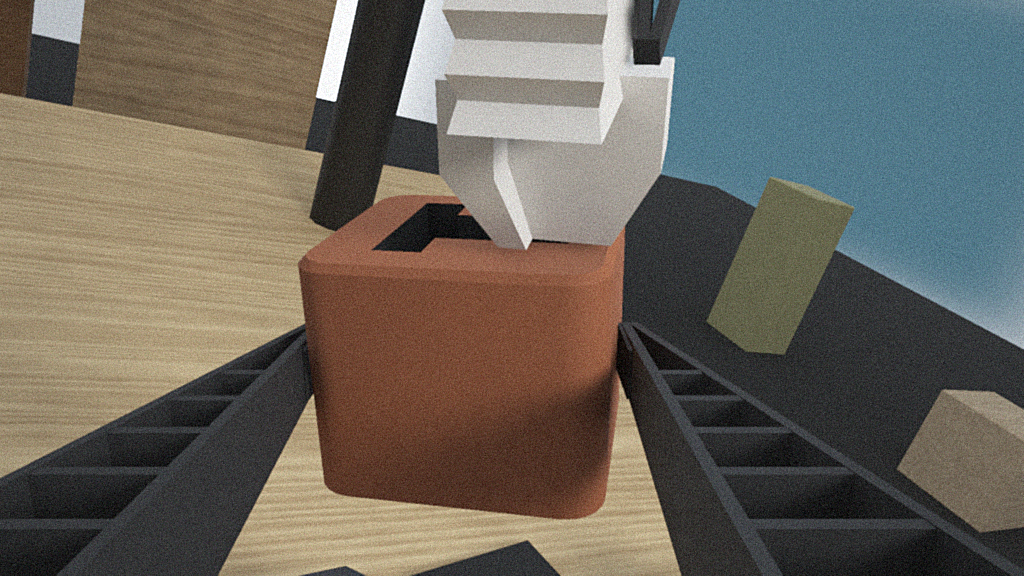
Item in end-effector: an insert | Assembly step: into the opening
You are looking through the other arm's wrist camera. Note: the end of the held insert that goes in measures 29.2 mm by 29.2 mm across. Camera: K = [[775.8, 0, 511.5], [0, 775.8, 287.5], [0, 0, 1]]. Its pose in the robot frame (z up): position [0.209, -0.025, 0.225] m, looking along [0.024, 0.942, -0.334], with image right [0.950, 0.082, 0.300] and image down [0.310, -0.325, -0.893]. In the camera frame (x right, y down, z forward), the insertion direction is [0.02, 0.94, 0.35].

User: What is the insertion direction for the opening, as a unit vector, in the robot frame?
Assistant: [0.31, 0.03, -0.95]
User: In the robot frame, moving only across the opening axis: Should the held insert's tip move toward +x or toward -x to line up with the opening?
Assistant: -x
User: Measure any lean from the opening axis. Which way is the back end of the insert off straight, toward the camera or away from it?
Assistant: Toward the camera, by 7°.
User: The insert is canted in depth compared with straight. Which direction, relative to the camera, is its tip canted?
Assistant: Away from the camera
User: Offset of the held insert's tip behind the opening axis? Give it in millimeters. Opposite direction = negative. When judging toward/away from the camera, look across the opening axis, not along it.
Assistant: -9.5
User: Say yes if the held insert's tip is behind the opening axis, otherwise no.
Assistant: no
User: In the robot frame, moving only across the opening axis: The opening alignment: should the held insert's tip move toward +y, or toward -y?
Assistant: +y
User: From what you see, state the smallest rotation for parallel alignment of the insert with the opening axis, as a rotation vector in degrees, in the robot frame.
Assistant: [-6, -1, -2]
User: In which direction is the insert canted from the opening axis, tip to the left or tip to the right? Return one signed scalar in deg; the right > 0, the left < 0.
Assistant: -1
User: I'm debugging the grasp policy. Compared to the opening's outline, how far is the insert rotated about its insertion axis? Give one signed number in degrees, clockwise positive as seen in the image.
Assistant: 2°
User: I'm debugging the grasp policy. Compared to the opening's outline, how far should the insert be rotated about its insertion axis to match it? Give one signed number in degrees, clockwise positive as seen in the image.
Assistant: -2°
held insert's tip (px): x=561, y=231
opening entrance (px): x=485, y=227
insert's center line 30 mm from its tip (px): x=567, y=31
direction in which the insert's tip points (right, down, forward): [0.00, 0.89, 0.46]
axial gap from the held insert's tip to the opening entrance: 2.0 mm
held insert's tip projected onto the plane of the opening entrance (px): x=561, y=243
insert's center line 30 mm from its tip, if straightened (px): x=563, y=28
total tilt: 7°
